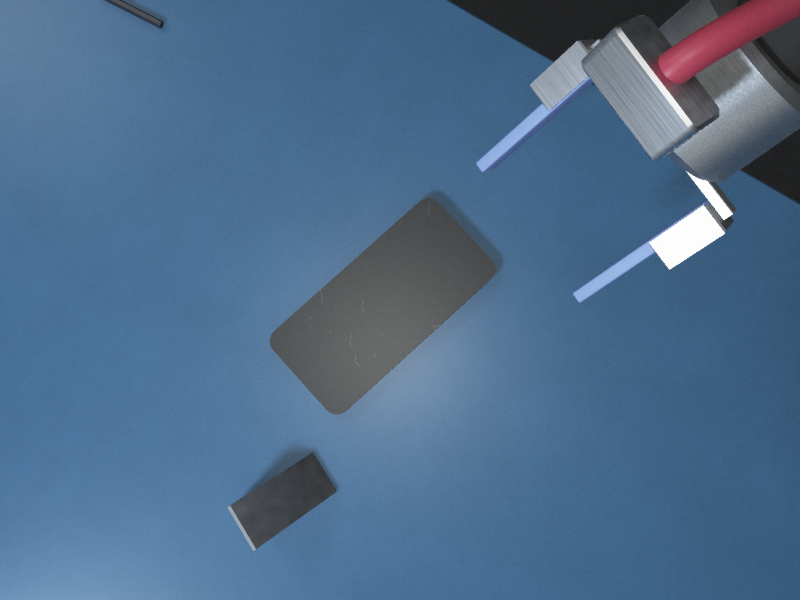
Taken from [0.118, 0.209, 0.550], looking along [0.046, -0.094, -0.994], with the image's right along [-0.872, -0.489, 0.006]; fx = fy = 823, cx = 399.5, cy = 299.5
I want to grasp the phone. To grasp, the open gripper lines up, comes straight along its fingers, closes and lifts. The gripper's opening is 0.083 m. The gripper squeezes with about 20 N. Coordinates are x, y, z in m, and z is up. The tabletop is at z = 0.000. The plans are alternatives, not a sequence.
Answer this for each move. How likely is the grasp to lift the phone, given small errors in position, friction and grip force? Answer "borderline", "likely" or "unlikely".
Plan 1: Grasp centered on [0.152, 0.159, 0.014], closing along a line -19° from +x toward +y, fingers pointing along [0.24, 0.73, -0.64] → unlikely
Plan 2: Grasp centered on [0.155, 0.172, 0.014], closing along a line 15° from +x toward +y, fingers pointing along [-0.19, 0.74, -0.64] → unlikely
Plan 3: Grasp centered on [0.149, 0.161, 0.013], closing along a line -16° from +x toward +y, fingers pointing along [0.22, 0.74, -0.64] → likely
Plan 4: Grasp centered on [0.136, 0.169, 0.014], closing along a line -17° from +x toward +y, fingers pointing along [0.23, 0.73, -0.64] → unlikely
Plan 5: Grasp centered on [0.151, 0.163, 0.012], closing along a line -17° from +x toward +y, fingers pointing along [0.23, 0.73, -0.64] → likely
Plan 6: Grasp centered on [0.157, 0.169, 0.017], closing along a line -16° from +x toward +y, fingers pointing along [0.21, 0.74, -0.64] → unlikely
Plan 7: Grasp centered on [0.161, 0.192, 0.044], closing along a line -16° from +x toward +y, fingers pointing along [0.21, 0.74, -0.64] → unlikely
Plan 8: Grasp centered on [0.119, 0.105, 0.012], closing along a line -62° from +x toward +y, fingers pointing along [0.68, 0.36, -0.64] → unlikely
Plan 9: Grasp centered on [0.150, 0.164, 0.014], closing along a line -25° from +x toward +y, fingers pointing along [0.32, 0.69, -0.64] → borderline
